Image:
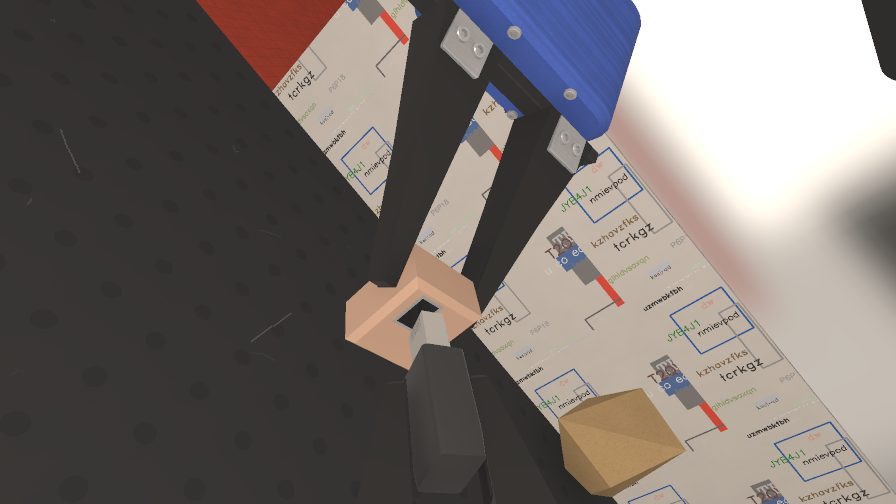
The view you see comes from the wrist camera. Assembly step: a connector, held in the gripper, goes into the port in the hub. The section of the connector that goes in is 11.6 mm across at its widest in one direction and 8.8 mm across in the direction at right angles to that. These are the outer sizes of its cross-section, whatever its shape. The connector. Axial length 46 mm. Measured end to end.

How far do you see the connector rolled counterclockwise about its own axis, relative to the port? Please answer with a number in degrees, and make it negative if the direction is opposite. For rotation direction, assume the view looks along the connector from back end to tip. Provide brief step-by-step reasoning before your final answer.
Across its tip, its midline runs from (411, 323) to (438, 327)
Matched to the port, that would run from (414, 319) to (435, 331)
So it's rolled about 23° counterclockwise
Answer: 23
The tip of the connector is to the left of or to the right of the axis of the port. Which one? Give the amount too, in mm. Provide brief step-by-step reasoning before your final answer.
Tip at (425, 325), port at (417, 314)
Gap along the axis ≈ 6.3 mm
Pushed straight in, it lands at (423, 310)
Its miss has a component of 5.8 px right
Scale that way ≈ 3.25 px/mm
Offset = 5.8 / 3.25 = 1.8 mm
Answer: Right, 1.8 mm
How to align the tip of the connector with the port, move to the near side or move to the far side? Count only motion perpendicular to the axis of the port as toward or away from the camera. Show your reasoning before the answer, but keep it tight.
Tip at (425, 325), port at (417, 314)
Gap along the axis ≈ 6.3 mm
Pushed straight in, it lands at (423, 310)
Its miss has a component of 3.6 px to the near side
Scale that way ≈ 2.26 px/mm
Offset = 3.6 / 2.26 = 1.6 mm
Answer: Far side
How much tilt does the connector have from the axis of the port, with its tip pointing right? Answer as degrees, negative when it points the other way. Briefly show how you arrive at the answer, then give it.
Tip at (425, 325)
30 mm back along its center line: (440, 412)
If it were straight, that would be at (437, 413)
The difference has a component of 2.8 px right
At about 3.98 px/mm, that's 2.8 / 3.98 = 0.7 mm
Its back end leans asin(0.7 / 30) = 1° that way, so its tip points left
Answer: -1
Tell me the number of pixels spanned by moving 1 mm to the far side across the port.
2.2
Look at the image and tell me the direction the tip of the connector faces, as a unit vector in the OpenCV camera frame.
[-0.14, -0.61, 0.78]
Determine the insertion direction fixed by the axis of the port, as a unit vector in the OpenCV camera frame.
[-0.12, -0.62, 0.77]
